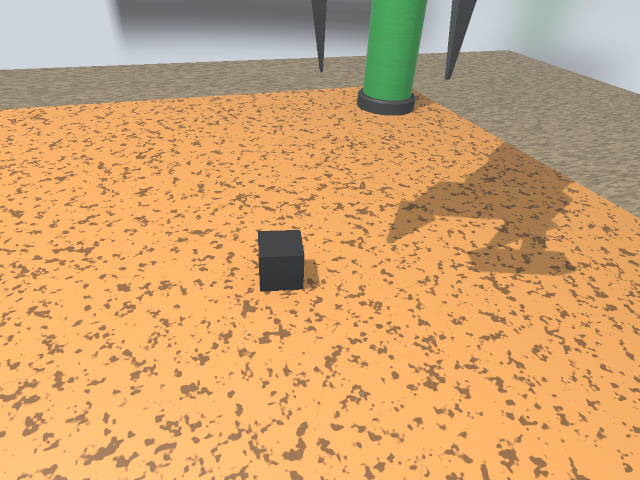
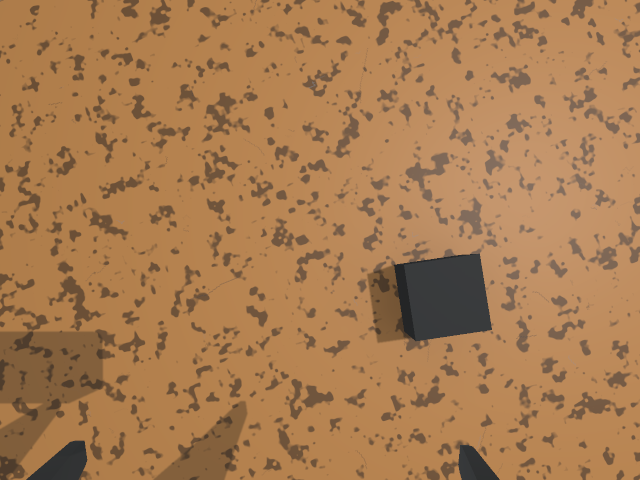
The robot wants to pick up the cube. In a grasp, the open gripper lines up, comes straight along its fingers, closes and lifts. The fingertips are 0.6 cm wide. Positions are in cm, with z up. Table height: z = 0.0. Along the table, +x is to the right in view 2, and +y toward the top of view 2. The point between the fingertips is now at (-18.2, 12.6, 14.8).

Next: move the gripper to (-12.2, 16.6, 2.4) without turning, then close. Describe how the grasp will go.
It's held firmly, and lifts cleanly.

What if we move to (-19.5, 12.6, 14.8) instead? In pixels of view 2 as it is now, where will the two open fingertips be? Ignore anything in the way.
(20, 450) and (392, 454)
